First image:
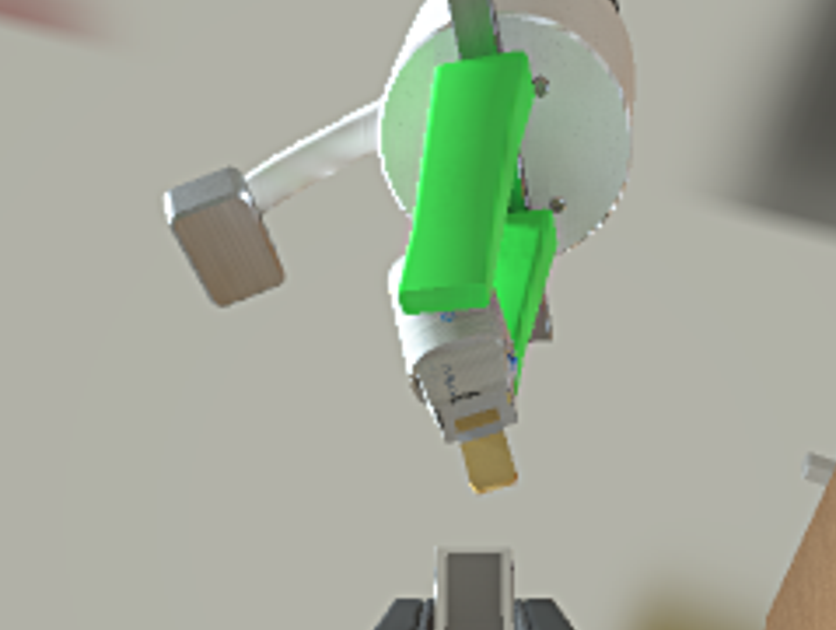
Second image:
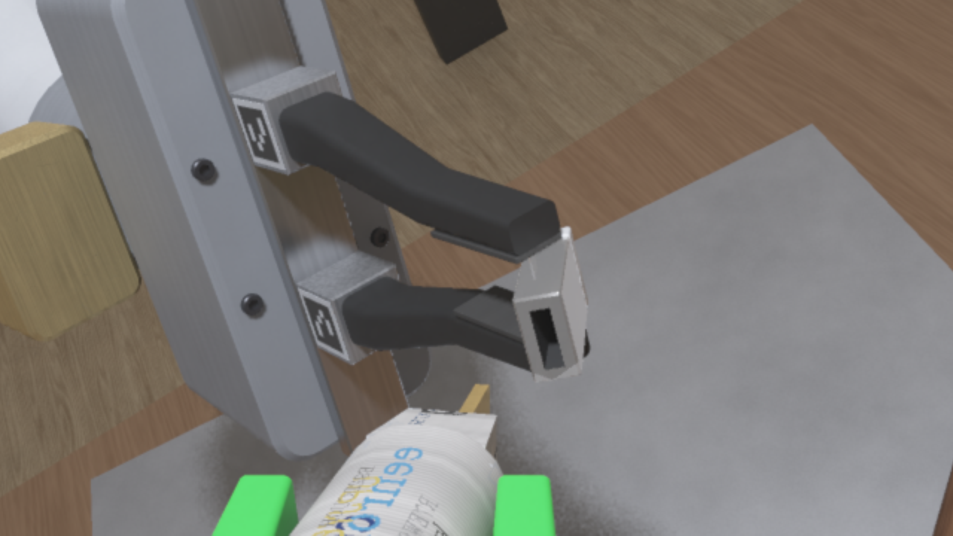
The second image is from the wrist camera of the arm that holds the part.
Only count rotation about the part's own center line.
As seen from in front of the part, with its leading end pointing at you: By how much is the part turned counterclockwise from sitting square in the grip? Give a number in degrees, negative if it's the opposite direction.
+1.3
